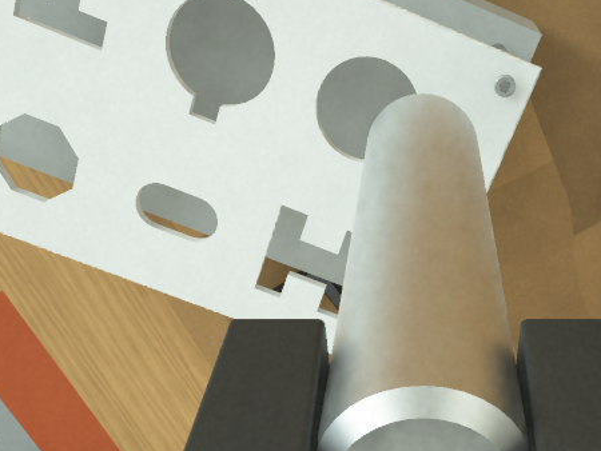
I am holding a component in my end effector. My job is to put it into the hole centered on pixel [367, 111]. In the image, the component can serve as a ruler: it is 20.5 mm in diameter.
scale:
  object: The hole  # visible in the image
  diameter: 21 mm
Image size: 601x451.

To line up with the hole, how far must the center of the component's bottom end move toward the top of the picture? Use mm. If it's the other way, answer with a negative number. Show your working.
Tip at [422, 145], hole at [367, 111]
Gap along the axis ≈ 14.7 mm
Pushed straight in, it lands at [425, 128]
Its miss has a component of 17.1 px toward the bottom of the picture
Scale that way ≈ 5.04 px/mm
Offset = 17.1 / 5.04 = 3.4 mm
Answer: +3.4
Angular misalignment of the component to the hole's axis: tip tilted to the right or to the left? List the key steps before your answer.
Tip at [422, 145]
50 mm back along its center line: [422, 268]
If it were straight, that would be at [404, 233]
The difference has a component of 17.7 px to the right
At about 7.42 px/mm, that's 17.7 / 7.42 = 2.4 mm
Its rear end leans asin(2.4 / 50) = 3° that way, so its tip points to the left
Answer: left
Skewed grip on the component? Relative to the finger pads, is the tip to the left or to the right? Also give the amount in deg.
0 deg
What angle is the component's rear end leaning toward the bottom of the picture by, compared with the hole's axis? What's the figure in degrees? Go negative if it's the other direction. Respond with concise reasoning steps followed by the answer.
Tip at [422, 145]
50 mm back along its center line: [422, 268]
If it were straight, that would be at [404, 233]
The difference has a component of 35.6 px toward the bottom of the picture
At about 7.02 px/mm, that's 35.6 / 7.02 = 5.1 mm
Its rear end leans asin(5.1 / 50) = 6° that way, so its tip points toward the top of the picture
Answer: +6
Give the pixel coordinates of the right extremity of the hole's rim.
[419, 111]
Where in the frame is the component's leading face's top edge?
[422, 101]
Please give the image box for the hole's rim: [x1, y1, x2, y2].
[315, 56, 419, 163]
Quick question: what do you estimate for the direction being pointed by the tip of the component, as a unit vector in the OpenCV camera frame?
[0.00, -0.54, 0.84]
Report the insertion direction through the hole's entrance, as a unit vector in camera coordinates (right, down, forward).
[0.05, -0.45, 0.89]
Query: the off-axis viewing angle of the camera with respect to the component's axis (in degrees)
19
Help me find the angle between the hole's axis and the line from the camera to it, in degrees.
13
